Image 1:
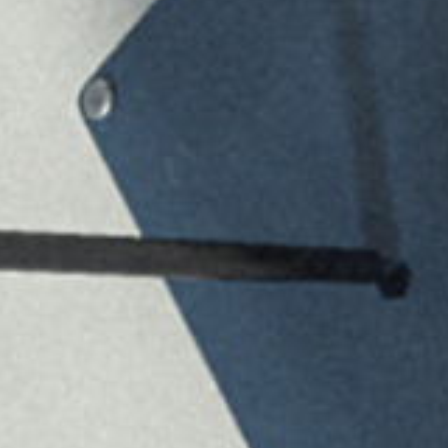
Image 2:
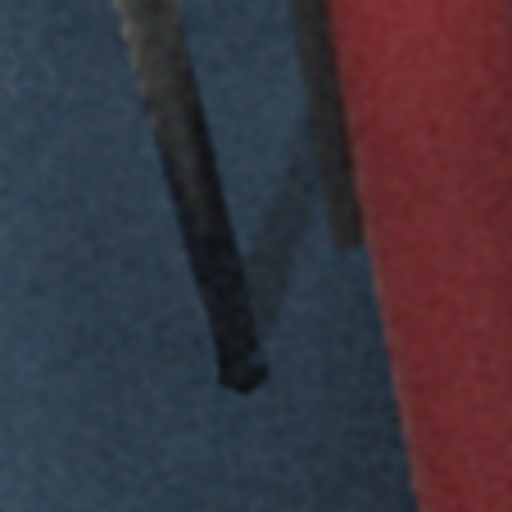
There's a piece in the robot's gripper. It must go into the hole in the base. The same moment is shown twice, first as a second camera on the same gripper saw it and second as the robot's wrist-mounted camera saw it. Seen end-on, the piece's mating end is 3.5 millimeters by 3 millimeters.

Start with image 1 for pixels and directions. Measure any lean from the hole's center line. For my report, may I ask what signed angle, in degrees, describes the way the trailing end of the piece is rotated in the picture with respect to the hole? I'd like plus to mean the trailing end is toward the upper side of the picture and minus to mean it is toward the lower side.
-3°
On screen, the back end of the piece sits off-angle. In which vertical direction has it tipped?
Down
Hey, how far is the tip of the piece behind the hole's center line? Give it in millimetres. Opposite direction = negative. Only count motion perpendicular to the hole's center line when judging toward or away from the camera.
+1.0
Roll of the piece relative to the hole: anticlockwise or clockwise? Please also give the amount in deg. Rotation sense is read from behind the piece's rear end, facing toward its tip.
2 deg anticlockwise
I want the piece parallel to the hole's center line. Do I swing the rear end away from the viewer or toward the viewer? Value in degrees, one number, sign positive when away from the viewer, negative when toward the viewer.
-4
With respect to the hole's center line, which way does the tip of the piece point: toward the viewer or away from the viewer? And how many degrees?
4 deg toward
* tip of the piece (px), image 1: (372, 267)
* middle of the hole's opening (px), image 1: (392, 278)
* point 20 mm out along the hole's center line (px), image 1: (215, 259)
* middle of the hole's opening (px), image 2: (242, 367)
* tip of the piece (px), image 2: (236, 342)
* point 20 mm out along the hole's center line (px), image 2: (235, 247)
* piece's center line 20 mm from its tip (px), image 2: (205, 222)
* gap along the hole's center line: 1.3 mm
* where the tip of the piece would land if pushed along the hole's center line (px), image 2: (237, 350)
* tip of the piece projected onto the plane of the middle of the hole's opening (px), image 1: (383, 268)
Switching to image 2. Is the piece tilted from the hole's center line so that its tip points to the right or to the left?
right
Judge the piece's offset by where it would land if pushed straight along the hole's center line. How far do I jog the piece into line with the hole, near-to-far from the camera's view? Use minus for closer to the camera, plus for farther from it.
-1.2 mm
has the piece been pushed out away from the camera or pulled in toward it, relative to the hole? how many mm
pushed out away from the camera, 1.2 mm
